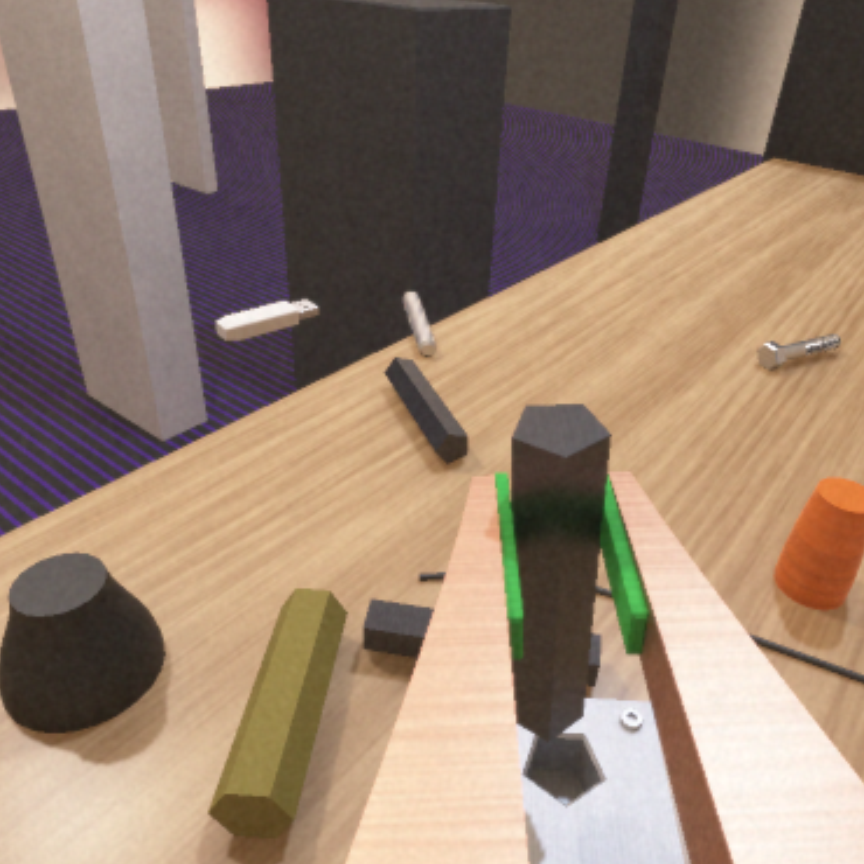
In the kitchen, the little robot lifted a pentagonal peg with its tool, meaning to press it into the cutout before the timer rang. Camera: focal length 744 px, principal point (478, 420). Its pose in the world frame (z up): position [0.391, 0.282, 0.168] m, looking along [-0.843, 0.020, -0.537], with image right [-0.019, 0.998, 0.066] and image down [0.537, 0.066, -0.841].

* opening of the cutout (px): (563, 764)
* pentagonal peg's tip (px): (544, 707)
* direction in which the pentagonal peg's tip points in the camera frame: [0.02, 0.84, 0.55]

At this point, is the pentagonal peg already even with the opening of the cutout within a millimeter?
no
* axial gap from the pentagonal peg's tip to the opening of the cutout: 23.0 mm
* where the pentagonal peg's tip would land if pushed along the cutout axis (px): (532, 778)

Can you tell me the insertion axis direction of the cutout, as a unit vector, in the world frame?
[0.00, 0.00, -1.00]

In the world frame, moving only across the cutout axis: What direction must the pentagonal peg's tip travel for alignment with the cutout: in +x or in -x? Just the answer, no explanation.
-x

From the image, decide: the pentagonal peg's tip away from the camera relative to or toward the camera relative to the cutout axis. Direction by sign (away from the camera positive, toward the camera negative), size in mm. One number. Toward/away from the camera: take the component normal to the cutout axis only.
-5.0

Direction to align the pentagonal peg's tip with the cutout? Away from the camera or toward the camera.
away

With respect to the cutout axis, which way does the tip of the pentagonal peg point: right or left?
right

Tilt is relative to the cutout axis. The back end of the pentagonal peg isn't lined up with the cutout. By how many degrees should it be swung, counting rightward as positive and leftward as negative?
+4°

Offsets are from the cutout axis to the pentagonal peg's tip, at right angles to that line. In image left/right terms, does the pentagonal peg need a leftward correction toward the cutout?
No

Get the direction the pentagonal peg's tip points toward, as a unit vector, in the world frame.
[-0.01, 0.08, -1.00]

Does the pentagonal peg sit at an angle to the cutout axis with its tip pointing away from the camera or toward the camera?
away

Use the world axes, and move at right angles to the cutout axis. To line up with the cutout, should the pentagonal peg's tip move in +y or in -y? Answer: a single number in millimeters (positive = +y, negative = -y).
6.7

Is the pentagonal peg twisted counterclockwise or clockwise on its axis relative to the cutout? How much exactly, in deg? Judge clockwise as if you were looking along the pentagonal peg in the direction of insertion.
counterclockwise, 3°

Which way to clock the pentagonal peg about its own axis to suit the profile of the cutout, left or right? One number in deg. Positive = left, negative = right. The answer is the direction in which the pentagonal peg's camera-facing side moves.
3
